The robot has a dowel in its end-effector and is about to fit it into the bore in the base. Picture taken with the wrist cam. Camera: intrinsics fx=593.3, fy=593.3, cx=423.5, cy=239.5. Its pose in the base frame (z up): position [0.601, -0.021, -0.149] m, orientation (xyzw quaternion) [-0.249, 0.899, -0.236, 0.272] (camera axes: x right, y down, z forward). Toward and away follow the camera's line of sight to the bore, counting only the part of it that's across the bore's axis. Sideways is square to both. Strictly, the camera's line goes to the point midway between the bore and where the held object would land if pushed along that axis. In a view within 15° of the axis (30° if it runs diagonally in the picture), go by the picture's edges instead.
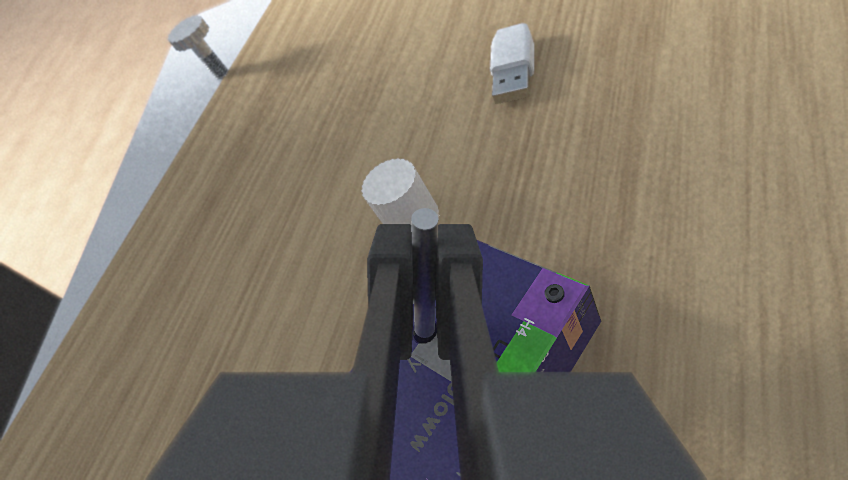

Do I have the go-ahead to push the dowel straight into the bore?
Not yet. Tilt the dowel's tail end 17 deg left and 14 deg farther from the camera, pivoting on its tip. Then push it straight in.

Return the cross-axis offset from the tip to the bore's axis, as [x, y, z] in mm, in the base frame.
[0.3, 0.3, 0.0]

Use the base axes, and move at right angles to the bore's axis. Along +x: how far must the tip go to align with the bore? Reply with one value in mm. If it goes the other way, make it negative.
0

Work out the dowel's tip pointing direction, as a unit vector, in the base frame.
[0.30, 0.22, -0.93]
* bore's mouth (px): (424, 330)
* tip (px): (424, 328)
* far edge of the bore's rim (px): (417, 322)
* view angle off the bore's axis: 35 deg
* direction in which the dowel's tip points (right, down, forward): [0.00, 0.59, 0.81]
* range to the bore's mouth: 14.2 cm
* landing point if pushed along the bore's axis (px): (426, 330)
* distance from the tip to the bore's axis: 0 mm
